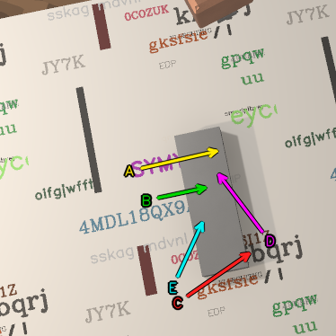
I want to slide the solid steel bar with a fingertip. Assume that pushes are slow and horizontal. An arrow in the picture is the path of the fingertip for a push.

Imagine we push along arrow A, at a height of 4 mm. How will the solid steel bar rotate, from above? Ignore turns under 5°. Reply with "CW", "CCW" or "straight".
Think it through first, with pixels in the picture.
The push goes from (141, 168) to (216, 151).
In the picture, it goes mostly right.
The center of mass is at (211, 201).
The push's line passes above the center of mass.
Pushing right, above the center of mass, turns it clockwise.
Answer: CW
